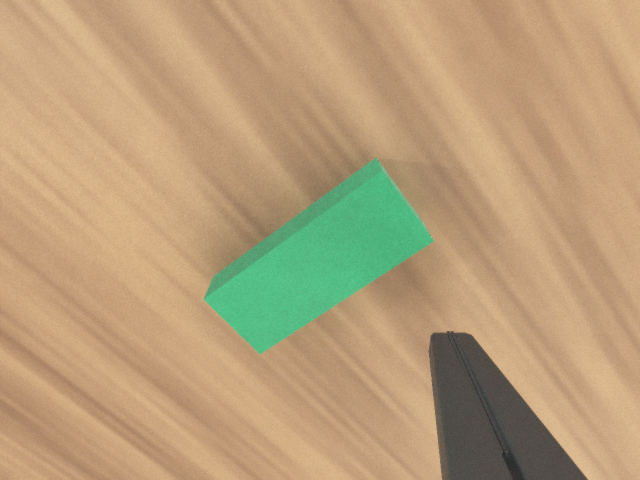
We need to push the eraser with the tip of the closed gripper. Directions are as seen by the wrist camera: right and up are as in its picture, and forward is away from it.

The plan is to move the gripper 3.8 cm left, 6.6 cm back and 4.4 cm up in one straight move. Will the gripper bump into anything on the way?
No.

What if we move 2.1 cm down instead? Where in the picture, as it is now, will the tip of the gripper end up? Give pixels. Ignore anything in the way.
(448, 420)
